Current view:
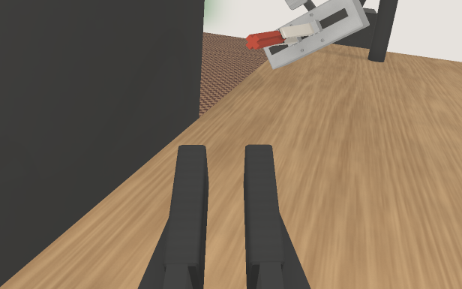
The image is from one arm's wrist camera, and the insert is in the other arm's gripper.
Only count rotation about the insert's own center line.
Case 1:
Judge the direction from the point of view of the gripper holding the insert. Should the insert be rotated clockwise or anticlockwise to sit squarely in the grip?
anticlockwise
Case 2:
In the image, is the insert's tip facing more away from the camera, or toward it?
toward
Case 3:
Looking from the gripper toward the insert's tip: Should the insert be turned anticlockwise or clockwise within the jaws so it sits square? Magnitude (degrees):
anticlockwise, 17°
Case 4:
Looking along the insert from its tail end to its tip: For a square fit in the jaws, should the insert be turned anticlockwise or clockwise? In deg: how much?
anticlockwise, 17°
